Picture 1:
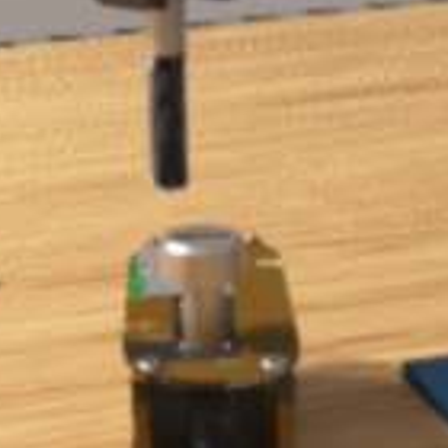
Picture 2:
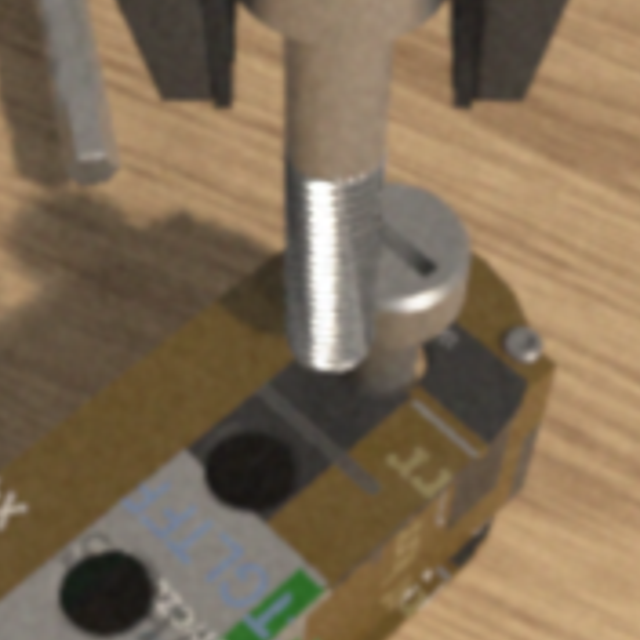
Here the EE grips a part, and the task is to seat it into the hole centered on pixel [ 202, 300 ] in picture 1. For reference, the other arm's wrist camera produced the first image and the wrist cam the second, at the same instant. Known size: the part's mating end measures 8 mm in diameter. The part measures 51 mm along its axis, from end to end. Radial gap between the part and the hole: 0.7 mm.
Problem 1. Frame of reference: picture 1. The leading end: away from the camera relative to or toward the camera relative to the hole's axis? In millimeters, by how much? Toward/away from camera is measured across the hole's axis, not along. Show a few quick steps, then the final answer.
Picture 1: leading end at [168, 185], hole at [202, 300]
Picture 2: leading end at [329, 336], hole at [248, 466]
Let g be the gap along the axis, d the offset away from picture 1's camera, and s the offset to the right in picture 1
s ≈ -5.8 mm
In picture 1 it looks 21.9 mm out along the axis: 0.93 g + 0.38 d = 21.9
In picture 2 it looks 11.3 mm out along the axis: 0.47 g - 0.59 d + 0.66 s = 11.3
Solving: g = 25.7 mm, d = -5.2 mm
=> toward, 5.2 mm
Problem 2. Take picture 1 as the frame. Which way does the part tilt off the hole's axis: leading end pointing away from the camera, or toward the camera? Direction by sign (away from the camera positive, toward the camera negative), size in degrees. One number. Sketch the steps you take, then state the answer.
If it were straight, the part would be seen about 73° from end-on
It's seen about 73° from end-on
Its top leans 73 - 73 = 0°
=> 0
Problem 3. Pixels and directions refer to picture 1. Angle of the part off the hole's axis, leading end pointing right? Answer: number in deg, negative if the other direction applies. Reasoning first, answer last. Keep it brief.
Leading end at [168, 185]
30 mm back along its center line: [165, 31]
If it were straight, that would be at [162, 31]
The difference has a component of 2.7 px right
At about 5.43 px/mm, that's 2.7 / 5.43 = 0.5 mm
Its top leans asin(0.5 / 30) = 1° that way, so its leading end points left
=> -1
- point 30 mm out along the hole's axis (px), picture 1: [197, 156]
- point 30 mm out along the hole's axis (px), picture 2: [242, 302]
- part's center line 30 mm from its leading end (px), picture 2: [336, 107]
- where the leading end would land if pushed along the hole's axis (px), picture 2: [323, 471]
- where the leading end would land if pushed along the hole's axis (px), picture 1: [173, 310]
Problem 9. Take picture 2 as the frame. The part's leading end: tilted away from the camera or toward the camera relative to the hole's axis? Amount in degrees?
toward, 1°
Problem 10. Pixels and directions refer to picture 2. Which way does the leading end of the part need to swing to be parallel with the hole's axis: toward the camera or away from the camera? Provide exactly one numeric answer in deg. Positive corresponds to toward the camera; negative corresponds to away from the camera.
-1
